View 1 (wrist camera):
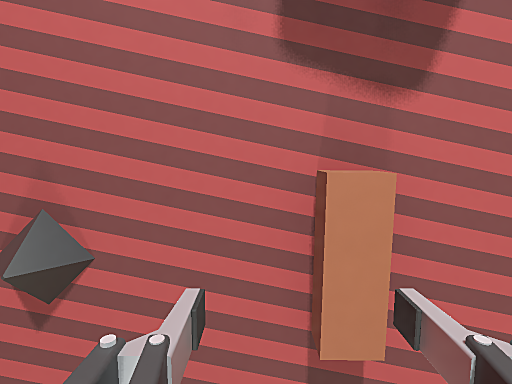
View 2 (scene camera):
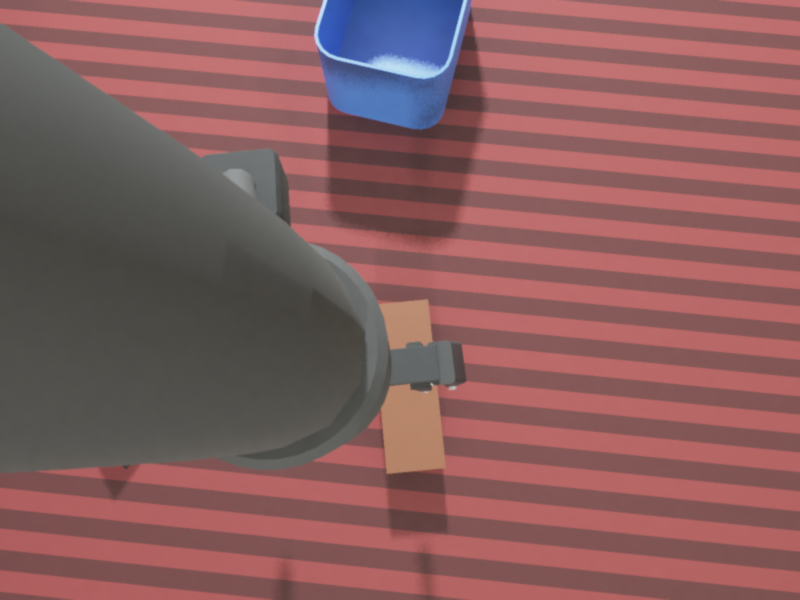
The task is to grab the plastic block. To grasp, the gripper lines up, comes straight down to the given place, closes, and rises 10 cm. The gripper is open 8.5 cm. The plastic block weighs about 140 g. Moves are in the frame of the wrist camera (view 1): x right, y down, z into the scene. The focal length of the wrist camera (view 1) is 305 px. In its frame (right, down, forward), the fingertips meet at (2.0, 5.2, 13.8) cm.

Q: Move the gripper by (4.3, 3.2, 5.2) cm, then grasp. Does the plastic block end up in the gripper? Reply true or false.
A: false

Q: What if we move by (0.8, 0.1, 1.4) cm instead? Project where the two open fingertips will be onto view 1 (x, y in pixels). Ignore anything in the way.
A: (225, 297) and (396, 297)

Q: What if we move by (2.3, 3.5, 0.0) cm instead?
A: (256, 383) and (444, 383)
